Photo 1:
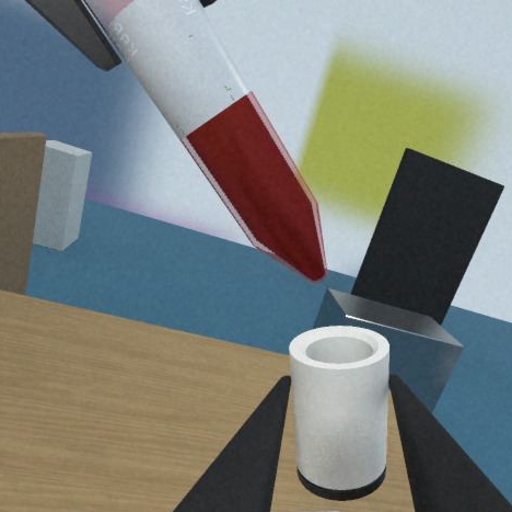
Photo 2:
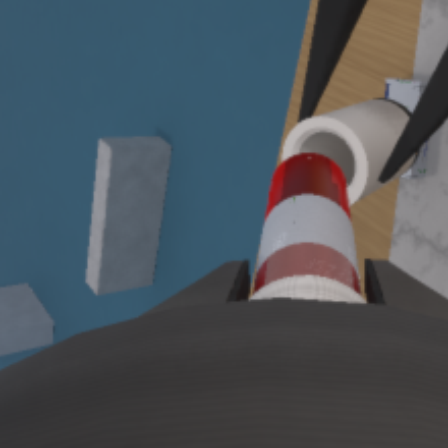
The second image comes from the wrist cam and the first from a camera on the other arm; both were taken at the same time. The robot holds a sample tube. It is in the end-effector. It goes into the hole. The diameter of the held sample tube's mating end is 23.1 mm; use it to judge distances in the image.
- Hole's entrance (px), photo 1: [339, 345]
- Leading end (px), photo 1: [319, 278]
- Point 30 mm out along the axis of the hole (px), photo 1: [337, 264]
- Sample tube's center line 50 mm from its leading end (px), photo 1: [226, 132]
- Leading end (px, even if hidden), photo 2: [309, 166]
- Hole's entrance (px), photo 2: [323, 165]
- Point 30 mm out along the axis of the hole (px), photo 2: [281, 183]
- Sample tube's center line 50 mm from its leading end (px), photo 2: [308, 229]
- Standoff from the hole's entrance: 29 mm
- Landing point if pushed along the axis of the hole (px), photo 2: [347, 150]
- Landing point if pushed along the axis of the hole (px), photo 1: [322, 358]
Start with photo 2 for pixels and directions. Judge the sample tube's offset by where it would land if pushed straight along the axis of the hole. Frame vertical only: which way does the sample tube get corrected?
Toward the bottom
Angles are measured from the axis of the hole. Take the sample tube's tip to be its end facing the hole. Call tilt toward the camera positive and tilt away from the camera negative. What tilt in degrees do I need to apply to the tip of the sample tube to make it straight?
+24°
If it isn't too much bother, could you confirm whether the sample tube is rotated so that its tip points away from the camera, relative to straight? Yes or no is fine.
Yes
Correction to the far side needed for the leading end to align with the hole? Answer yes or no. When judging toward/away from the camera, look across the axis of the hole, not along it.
Yes
